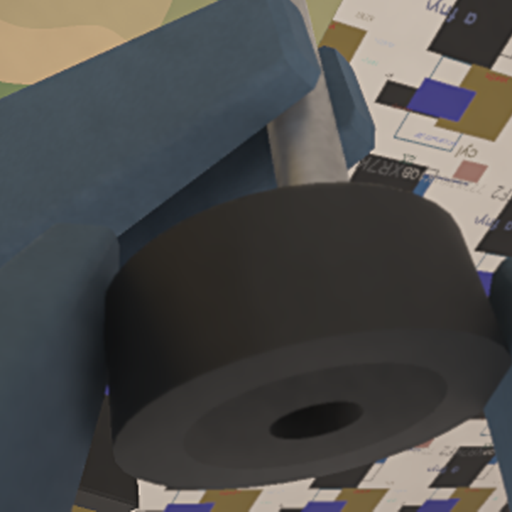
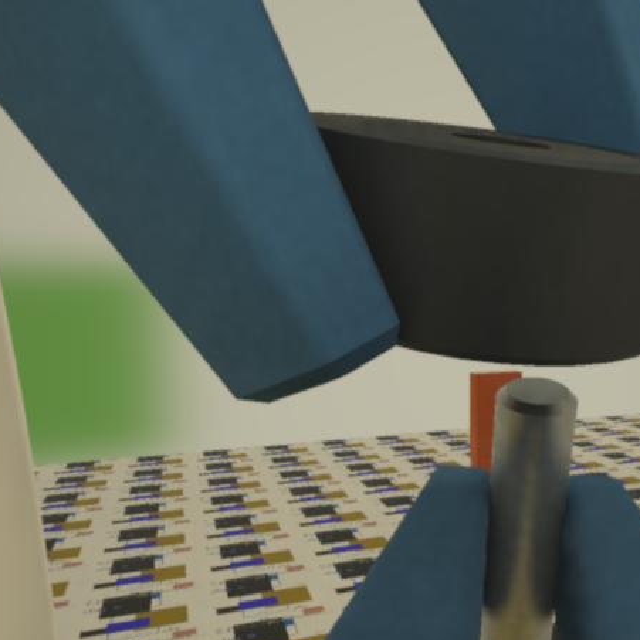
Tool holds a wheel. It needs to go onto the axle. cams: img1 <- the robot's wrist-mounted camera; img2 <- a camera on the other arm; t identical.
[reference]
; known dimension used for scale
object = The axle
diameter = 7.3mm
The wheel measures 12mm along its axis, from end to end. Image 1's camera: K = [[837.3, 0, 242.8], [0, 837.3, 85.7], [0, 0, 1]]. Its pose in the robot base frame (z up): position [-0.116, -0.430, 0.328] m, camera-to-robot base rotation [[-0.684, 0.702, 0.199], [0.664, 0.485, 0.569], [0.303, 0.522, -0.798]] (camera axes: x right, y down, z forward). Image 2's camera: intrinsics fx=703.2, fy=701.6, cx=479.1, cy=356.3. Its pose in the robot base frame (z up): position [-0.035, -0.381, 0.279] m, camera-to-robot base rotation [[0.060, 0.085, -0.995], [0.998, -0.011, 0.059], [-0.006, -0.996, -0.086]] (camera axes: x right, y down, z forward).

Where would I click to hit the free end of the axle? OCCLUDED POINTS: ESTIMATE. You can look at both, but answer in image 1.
(319, 211)

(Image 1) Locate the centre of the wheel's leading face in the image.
(283, 281)

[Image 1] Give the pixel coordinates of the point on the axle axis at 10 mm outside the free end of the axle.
(338, 303)

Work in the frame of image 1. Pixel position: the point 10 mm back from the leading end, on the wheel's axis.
(310, 393)

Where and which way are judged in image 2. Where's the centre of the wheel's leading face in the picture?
(480, 295)

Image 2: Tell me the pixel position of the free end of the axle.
(537, 390)

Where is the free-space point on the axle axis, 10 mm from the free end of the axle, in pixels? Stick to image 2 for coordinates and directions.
(547, 281)

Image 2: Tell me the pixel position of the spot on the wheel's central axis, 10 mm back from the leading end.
(497, 170)

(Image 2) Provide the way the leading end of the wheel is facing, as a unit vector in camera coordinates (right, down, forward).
[-0.13, 0.93, 0.35]

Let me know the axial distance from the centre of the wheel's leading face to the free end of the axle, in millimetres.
9.0

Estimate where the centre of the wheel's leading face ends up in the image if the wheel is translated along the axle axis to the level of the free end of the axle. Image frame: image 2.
(474, 396)

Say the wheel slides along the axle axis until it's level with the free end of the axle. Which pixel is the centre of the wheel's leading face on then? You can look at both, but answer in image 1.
(270, 197)

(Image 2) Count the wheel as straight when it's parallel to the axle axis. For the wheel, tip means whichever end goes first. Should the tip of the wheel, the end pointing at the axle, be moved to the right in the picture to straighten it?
Yes

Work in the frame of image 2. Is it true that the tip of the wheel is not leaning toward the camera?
No

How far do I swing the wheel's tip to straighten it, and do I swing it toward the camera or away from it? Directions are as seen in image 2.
2°, away from the camera

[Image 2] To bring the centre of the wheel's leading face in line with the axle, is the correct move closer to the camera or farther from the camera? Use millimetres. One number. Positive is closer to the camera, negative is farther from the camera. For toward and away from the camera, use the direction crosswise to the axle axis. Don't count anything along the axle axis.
-2.2

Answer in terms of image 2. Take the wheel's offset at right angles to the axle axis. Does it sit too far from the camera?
No.

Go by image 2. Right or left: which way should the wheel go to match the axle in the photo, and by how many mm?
Right, 5.4 mm

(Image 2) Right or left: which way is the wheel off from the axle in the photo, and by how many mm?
Left, 5.4 mm

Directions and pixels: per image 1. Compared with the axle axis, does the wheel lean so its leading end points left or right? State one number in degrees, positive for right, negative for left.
-4

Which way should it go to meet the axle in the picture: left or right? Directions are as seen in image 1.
Right

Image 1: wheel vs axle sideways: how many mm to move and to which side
4.4 mm, right
